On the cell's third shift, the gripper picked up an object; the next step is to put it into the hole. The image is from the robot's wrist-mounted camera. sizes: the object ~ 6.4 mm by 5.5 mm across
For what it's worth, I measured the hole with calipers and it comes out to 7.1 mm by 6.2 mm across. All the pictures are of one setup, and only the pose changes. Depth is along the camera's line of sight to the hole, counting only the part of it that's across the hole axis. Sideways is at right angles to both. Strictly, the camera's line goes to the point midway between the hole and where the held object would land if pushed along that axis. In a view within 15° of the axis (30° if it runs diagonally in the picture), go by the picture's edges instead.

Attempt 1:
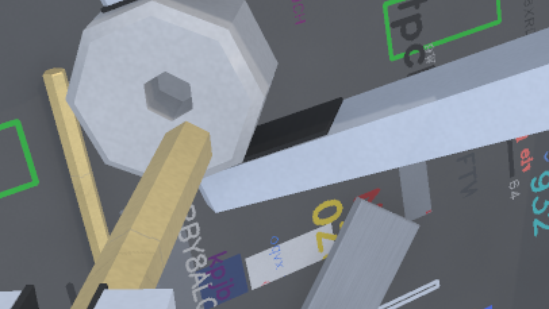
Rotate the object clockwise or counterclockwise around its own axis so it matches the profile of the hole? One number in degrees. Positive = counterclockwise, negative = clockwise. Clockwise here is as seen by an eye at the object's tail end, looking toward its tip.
0
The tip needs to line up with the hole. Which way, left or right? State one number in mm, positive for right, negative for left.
-5
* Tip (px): [189, 143]
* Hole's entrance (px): [168, 96]

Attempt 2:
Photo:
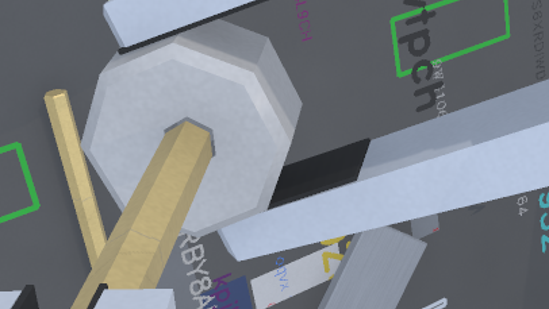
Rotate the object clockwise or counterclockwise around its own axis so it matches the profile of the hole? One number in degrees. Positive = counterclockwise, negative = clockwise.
0
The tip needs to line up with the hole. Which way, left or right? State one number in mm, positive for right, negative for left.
0
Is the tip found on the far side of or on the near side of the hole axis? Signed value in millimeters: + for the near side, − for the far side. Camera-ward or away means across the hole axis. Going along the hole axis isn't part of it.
0
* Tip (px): [189, 143]
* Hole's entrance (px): [189, 142]

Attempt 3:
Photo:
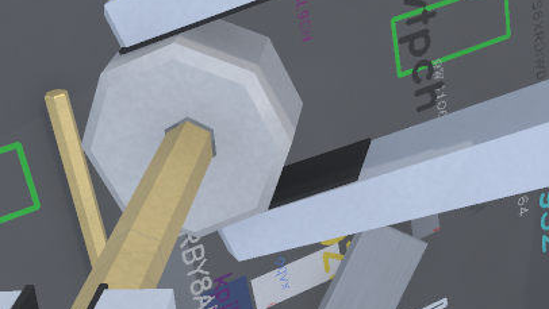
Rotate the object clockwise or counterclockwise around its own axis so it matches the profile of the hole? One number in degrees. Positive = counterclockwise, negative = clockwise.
0
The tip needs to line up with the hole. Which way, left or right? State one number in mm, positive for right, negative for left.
0
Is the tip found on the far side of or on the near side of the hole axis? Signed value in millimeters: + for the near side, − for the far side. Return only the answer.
0
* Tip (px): [190, 143]
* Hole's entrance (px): [190, 142]
